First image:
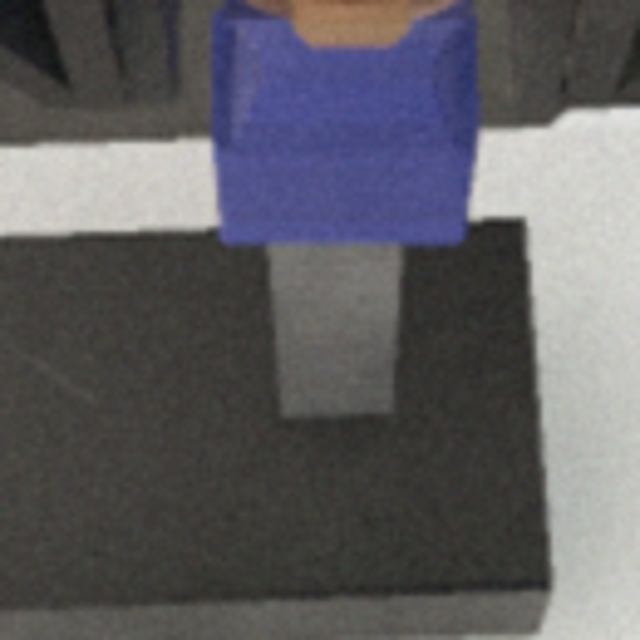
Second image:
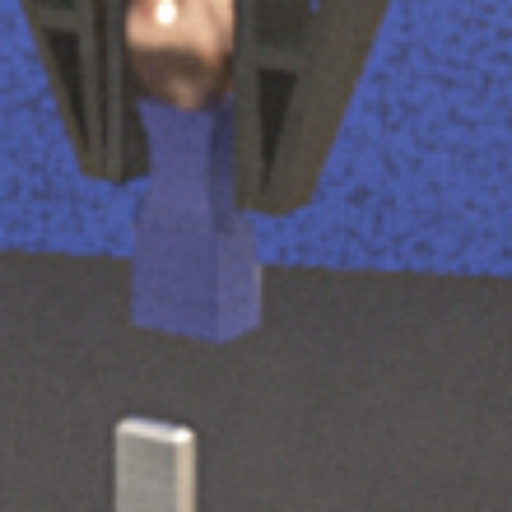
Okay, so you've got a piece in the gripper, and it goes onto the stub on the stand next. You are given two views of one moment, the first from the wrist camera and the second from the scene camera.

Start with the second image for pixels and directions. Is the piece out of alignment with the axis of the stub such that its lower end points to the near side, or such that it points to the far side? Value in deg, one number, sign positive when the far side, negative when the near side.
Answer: 0
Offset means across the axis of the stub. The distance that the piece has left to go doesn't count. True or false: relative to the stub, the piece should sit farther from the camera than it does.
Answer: False
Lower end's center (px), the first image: (342, 178)
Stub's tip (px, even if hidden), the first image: (333, 102)
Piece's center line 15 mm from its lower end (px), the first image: (345, 64)
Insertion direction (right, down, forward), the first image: [0.00, 0.41, 0.91]
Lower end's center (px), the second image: (195, 325)
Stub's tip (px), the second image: (154, 425)
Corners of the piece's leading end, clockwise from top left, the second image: (131, 324), (170, 307), (259, 327), (221, 344)
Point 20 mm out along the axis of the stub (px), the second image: (153, 267)
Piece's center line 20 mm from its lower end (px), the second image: (193, 167)
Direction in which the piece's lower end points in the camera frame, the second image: [0.00, 0.93, 0.36]
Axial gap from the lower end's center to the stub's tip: 10.1 mm
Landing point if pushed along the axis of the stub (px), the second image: (195, 403)
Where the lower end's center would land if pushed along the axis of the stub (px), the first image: (342, 242)
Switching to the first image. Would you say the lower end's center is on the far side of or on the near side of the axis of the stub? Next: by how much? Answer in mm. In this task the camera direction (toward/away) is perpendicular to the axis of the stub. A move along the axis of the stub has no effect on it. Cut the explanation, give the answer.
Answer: 9.1 mm to the near side
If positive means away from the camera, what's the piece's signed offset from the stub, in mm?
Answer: -9.1 mm
